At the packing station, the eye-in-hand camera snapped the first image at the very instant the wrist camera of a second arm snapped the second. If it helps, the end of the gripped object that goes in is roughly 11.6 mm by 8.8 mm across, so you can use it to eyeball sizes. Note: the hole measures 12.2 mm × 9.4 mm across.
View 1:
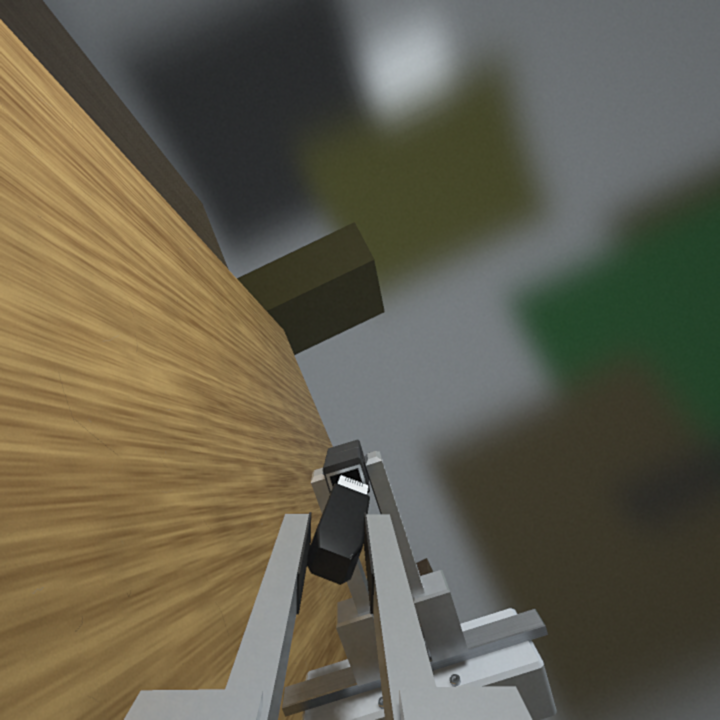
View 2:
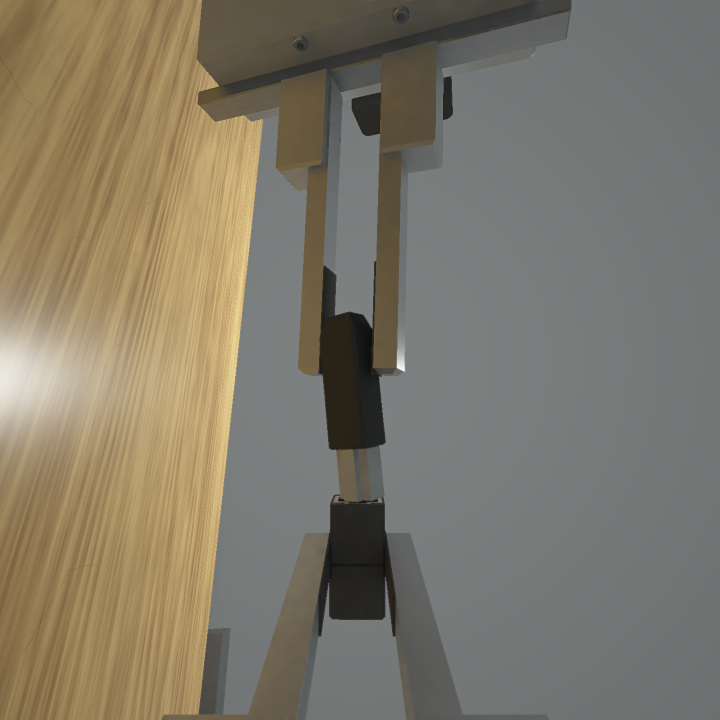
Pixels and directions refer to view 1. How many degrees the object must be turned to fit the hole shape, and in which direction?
36° counterclockwise
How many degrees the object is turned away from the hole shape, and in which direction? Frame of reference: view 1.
36° clockwise
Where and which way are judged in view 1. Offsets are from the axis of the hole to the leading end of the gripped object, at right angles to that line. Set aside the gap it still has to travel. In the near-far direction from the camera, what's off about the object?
It's too far from the camera.
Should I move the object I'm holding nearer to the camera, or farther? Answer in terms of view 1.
I should move it nearer.
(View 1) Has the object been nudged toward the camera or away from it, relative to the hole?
Away from it
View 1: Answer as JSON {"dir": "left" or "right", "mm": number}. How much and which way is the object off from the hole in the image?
{"dir": "right", "mm": 2.4}
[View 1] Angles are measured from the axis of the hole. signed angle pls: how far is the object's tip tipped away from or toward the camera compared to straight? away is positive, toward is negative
-2°
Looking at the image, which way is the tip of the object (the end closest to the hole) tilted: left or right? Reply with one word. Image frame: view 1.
right
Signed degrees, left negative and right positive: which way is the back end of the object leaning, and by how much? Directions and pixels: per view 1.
-5°
